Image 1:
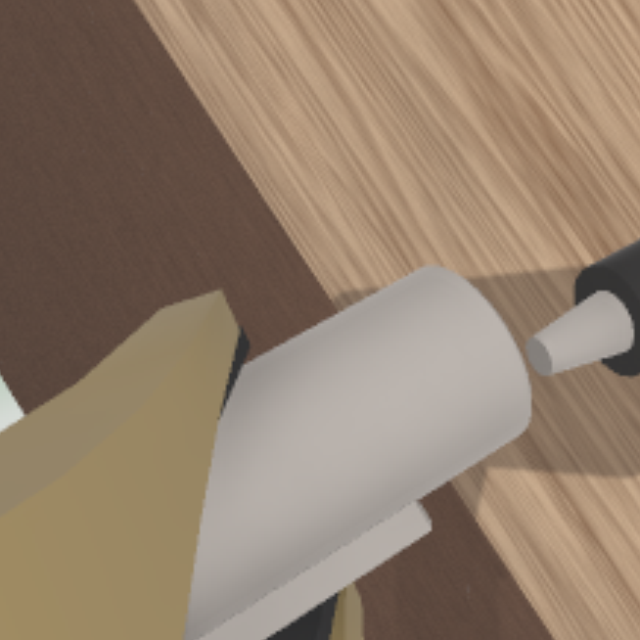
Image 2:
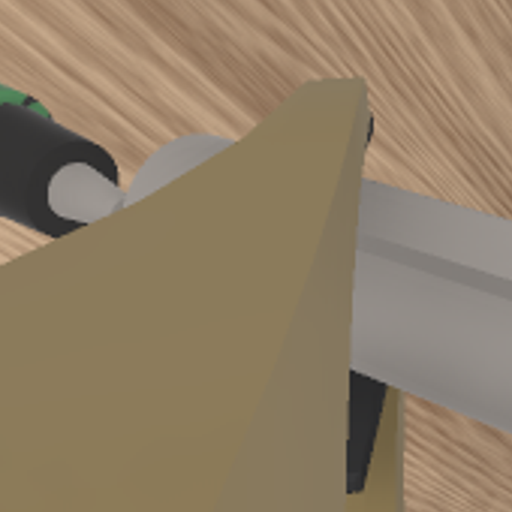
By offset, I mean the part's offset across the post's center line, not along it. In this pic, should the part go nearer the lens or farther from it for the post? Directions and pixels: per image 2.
Nearer
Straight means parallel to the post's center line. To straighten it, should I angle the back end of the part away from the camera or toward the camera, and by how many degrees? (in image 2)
Away from the camera, 3.6 degrees
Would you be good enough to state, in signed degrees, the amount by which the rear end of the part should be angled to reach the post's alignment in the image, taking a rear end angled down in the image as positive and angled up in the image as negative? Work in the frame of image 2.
+3.7°
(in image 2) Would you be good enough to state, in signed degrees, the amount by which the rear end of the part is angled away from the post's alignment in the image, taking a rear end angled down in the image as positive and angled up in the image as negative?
-3.7°
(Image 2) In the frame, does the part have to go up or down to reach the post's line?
It has to go down in the frame.
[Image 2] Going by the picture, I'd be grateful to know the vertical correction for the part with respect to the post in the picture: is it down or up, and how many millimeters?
Down, 3 mm
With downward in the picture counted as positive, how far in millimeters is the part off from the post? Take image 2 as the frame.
-3 mm
